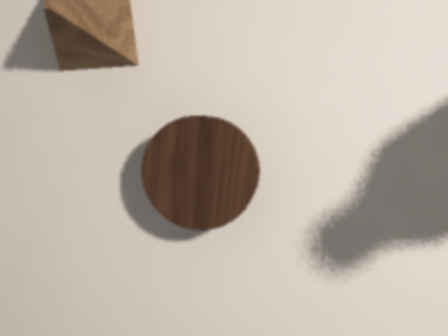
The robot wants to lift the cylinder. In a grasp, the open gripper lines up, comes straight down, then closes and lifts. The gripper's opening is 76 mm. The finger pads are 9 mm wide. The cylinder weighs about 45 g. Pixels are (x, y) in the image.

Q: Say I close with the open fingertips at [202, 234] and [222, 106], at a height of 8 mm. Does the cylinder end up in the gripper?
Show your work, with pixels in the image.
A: Way in: clear.
The fingers overlap it by 16 mm from their tips.
Width at the pads: 63 mm
Once gripped, the pads press on it head-on.
Weight: about 45 g
Center of mass: [203, 172], 5 mm horizontally from the middle of where it's gripped
The pads can hold that.
Answer: Yes
